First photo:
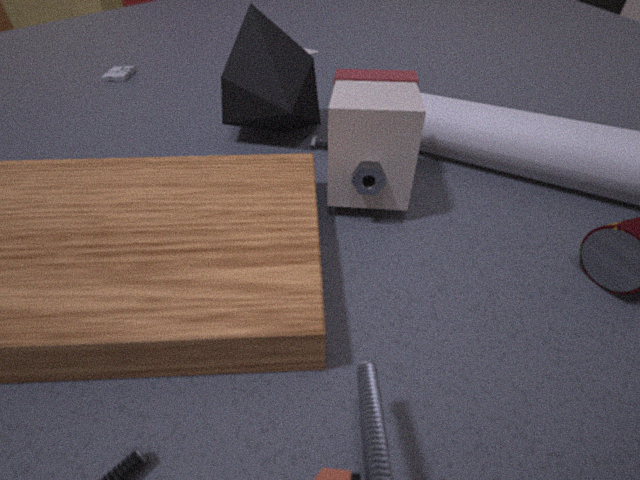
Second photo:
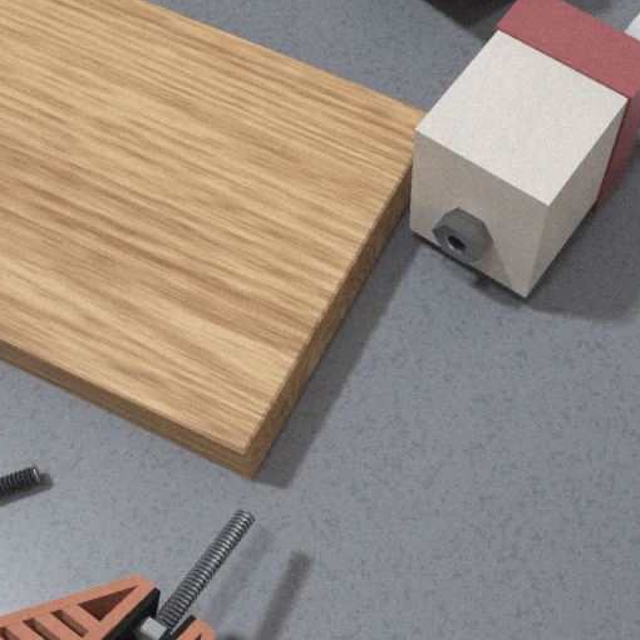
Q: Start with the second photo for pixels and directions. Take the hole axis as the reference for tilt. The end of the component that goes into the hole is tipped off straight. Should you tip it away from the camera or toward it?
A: toward

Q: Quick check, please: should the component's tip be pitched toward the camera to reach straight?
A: Yes

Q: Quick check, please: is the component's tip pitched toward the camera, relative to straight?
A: No
